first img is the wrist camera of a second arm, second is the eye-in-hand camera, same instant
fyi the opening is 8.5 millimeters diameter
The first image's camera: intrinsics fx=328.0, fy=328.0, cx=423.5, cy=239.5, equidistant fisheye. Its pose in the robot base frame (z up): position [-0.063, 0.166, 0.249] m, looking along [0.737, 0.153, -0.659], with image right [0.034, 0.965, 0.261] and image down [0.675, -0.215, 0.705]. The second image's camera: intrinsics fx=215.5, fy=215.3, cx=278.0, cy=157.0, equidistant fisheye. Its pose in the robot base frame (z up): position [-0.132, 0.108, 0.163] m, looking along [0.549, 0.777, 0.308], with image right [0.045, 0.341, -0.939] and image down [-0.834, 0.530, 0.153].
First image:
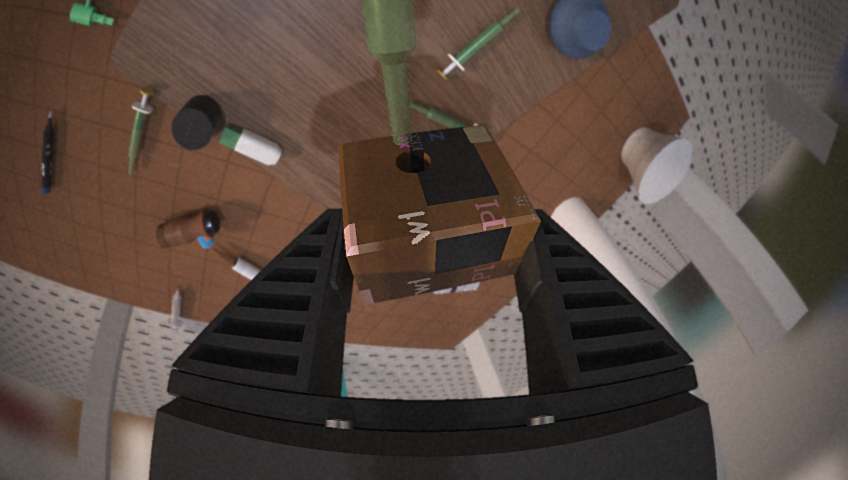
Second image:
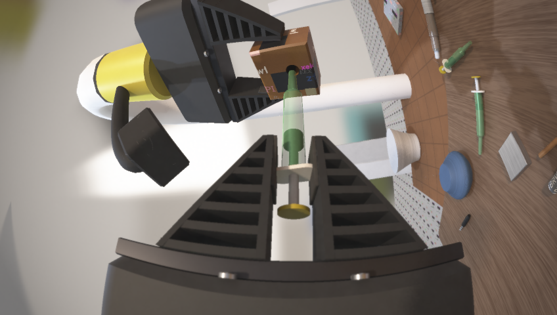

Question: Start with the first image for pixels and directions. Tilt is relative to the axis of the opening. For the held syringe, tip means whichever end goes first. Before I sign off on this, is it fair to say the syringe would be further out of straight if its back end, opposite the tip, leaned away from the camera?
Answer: Yes
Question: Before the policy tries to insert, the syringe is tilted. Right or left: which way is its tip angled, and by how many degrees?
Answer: Right, 3 degrees
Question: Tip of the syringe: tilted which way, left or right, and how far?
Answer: 3° to the right
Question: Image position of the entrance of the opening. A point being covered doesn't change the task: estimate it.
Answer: [413, 161]
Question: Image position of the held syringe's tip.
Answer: [402, 140]
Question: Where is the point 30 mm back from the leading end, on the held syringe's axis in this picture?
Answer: [388, 8]
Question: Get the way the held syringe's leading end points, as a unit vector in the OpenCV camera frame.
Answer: [0.06, 0.68, 0.73]
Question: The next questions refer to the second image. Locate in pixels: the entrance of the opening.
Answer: [292, 70]
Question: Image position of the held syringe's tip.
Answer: [292, 73]
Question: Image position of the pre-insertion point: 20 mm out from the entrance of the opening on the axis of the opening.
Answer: [288, 91]
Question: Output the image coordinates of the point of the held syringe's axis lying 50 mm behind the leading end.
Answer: [293, 137]
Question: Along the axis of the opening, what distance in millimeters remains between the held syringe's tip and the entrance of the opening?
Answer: 5.8 mm
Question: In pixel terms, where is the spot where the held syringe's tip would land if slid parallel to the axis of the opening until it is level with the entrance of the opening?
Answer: [293, 67]
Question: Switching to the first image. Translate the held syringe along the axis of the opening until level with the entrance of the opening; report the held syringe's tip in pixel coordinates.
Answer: [404, 160]
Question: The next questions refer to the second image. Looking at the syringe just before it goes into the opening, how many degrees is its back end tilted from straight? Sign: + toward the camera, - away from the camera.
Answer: +5°
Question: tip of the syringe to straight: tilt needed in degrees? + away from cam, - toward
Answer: -5°
